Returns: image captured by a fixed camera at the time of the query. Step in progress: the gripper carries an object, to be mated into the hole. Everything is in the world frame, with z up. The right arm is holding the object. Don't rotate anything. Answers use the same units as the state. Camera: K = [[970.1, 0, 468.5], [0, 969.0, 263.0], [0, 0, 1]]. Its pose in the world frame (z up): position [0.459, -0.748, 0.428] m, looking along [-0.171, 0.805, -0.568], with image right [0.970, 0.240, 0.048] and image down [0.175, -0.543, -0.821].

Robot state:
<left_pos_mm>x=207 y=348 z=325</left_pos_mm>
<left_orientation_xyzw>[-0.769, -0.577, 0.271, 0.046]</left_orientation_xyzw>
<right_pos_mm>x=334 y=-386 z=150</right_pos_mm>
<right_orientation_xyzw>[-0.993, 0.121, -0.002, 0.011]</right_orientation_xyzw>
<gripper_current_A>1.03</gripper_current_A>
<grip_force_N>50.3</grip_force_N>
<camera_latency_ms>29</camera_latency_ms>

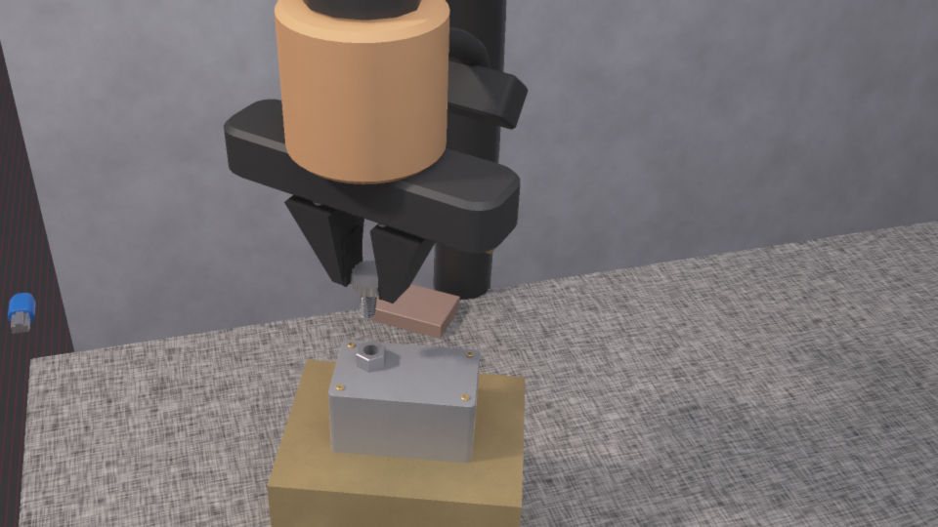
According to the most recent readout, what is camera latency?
29 ms
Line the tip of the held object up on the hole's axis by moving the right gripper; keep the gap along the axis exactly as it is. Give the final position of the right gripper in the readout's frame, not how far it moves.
x=336 y=-386 z=150
